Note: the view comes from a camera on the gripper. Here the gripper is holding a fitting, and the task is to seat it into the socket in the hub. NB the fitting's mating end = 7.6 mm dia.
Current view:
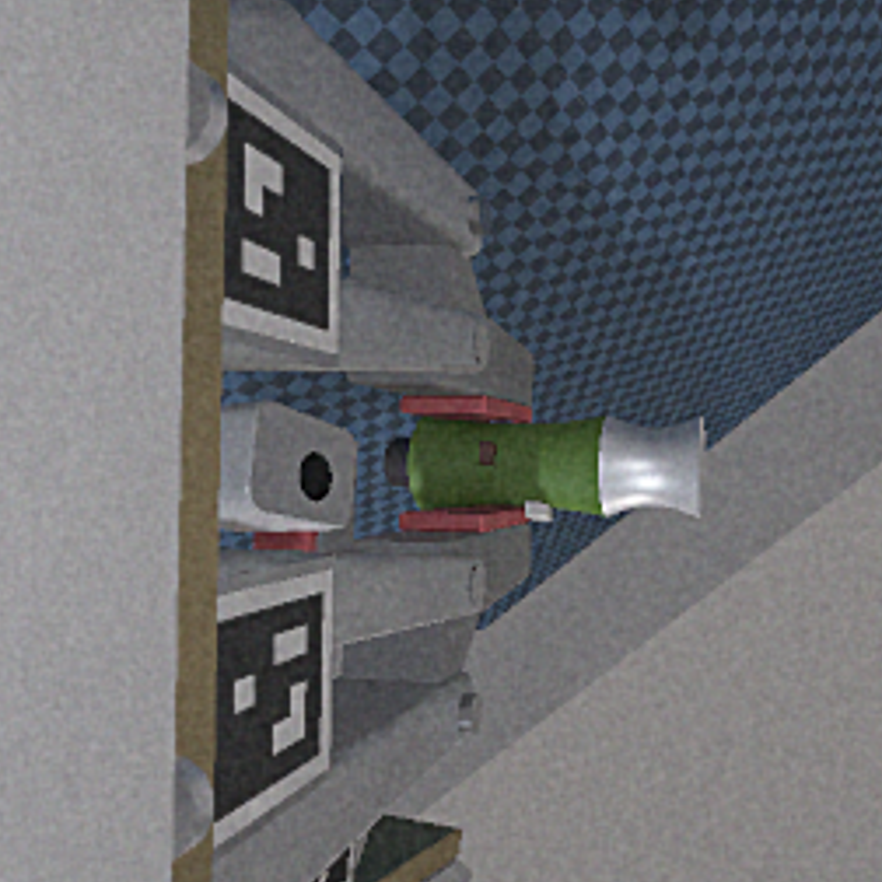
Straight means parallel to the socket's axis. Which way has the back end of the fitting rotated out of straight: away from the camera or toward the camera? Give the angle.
Away from the camera, 7°
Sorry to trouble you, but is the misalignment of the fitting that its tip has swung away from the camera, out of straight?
No
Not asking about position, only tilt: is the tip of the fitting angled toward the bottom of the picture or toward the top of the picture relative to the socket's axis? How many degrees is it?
up, 4°
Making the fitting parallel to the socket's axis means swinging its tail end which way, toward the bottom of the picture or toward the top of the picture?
up
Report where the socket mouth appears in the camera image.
[316, 476]
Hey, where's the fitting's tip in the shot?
[394, 462]
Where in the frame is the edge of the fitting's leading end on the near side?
[383, 463]
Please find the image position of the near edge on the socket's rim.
[299, 477]
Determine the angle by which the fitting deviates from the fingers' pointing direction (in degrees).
90°
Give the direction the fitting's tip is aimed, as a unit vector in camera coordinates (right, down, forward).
[-0.99, -0.02, 0.14]
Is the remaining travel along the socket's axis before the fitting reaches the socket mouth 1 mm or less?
no
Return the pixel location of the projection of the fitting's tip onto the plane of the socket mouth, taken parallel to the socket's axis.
[319, 467]
